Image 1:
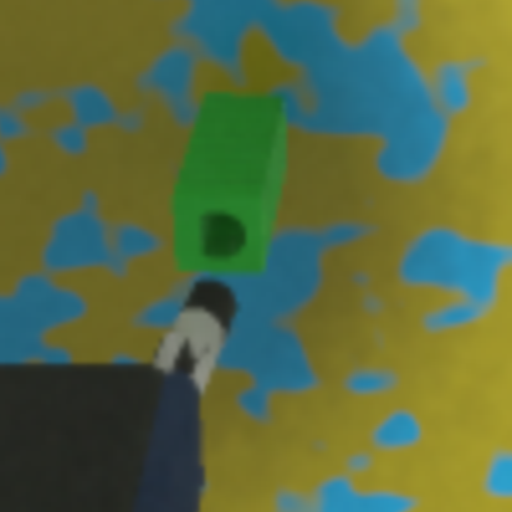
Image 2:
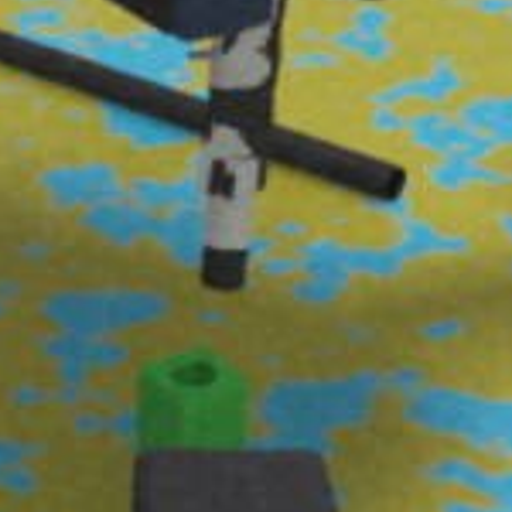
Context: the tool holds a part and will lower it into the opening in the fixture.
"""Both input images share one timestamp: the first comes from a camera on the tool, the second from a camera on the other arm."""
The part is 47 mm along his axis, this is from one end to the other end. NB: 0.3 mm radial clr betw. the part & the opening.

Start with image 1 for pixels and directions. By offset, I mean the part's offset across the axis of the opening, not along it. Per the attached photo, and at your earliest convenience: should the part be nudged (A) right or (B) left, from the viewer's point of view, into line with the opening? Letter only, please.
B
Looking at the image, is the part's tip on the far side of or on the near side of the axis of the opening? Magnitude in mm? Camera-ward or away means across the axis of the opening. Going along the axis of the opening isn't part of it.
near side, 2 mm
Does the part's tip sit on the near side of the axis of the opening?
yes
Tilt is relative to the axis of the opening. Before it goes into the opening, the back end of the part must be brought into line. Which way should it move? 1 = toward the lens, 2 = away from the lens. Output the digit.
2
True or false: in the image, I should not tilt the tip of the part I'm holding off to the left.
False
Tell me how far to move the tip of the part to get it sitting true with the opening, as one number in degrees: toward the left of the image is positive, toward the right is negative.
7.6°
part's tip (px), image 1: (211, 302)
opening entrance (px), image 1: (218, 235)
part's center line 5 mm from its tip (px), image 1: (190, 347)
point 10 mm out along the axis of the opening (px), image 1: (192, 334)
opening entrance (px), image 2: (193, 373)
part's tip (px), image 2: (222, 283)
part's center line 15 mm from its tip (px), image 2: (240, 106)
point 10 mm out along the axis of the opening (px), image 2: (197, 270)
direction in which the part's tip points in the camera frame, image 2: [-0.06, 0.91, 0.40]
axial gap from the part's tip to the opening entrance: 9 mm
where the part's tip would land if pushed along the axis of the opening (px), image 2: (217, 374)
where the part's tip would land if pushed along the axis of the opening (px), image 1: (233, 217)
